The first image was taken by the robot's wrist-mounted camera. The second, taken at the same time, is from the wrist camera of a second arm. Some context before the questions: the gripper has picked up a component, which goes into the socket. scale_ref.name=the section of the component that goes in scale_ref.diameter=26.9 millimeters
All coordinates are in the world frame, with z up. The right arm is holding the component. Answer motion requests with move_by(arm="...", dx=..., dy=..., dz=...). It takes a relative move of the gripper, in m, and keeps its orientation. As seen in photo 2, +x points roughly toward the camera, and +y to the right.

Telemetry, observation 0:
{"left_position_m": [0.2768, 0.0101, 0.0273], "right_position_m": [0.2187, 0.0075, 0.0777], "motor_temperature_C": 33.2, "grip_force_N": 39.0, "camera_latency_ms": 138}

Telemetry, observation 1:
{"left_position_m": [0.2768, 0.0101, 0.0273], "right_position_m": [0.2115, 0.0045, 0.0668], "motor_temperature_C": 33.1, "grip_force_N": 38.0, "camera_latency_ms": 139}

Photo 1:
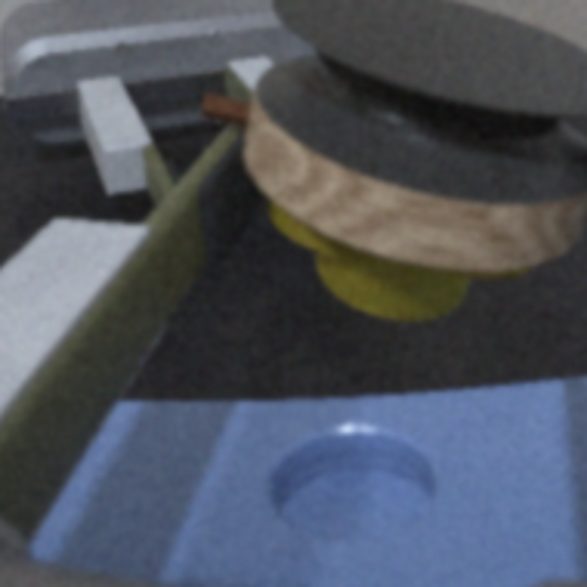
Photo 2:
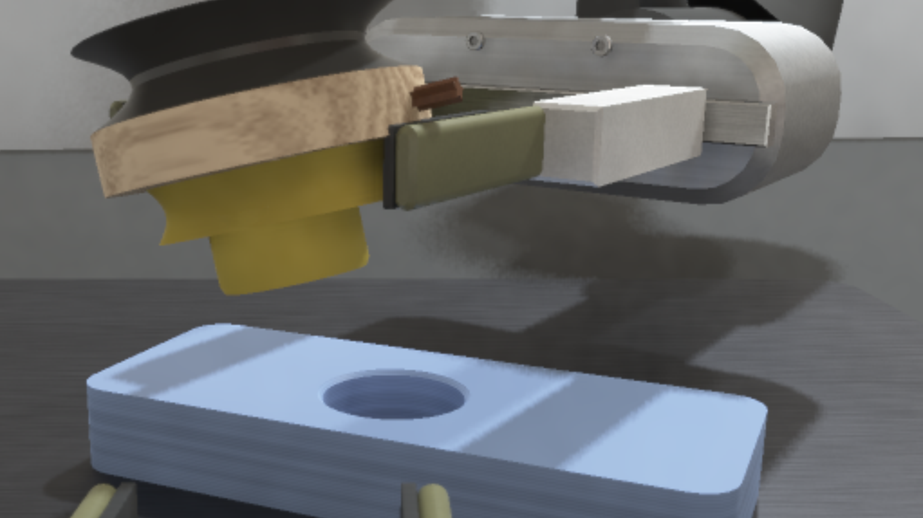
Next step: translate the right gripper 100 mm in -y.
move_by(arm="right", dx=0.0000, dy=-0.1000, dz=0.0000)

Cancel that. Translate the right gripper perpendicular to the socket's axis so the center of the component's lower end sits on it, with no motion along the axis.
move_by(arm="right", dx=-0.0155, dy=0.0187, dz=0.0000)

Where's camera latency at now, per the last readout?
139 ms
